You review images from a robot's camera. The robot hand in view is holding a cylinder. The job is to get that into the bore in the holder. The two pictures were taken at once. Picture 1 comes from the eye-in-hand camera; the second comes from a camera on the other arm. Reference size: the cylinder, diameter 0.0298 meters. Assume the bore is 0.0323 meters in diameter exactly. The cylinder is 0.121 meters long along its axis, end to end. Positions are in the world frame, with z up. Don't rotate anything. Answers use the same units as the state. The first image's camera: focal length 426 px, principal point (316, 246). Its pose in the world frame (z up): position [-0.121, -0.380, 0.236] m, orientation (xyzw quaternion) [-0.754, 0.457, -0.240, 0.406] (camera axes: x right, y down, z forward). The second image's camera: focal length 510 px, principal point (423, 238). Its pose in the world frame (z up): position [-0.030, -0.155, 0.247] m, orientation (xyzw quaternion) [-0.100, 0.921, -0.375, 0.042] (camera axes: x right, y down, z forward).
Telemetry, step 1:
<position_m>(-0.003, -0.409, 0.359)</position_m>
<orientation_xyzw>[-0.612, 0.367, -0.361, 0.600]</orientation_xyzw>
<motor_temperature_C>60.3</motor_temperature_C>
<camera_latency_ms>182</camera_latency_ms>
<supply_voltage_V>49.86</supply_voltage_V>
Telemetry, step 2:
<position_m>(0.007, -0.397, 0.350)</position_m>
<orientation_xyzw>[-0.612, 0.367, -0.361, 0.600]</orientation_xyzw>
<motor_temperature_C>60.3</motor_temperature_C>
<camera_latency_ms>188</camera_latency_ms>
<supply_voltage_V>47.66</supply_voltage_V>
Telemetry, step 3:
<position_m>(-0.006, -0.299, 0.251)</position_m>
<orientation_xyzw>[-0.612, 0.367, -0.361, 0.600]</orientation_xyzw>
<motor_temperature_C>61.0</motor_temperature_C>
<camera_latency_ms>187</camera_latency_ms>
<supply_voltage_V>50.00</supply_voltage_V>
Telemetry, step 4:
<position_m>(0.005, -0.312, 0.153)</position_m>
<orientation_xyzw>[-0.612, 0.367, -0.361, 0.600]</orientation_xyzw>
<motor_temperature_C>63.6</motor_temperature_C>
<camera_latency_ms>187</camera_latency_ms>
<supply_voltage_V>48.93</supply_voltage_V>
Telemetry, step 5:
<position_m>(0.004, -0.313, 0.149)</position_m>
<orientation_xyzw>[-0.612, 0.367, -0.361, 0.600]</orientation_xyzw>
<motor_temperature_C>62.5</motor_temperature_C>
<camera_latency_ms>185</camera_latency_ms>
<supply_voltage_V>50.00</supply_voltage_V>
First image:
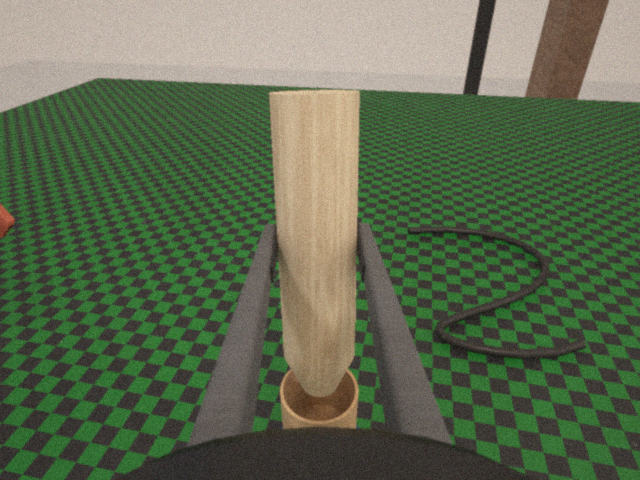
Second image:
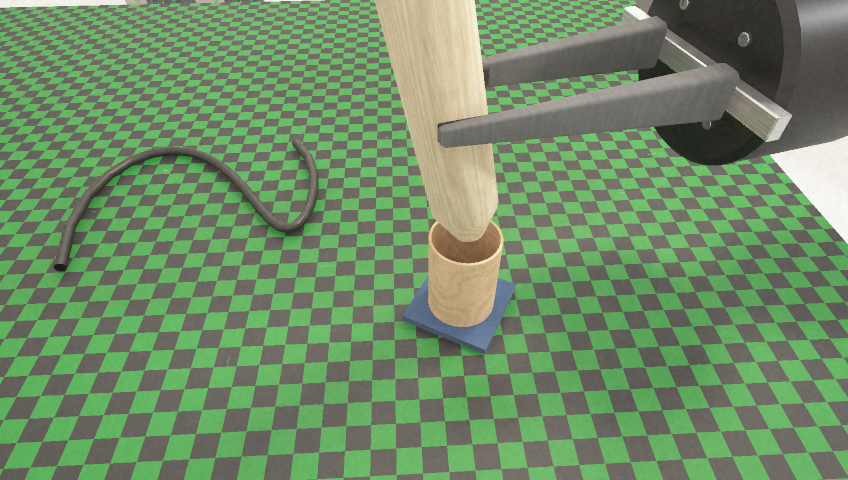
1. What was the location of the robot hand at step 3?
(-0.006, -0.299, 0.251)
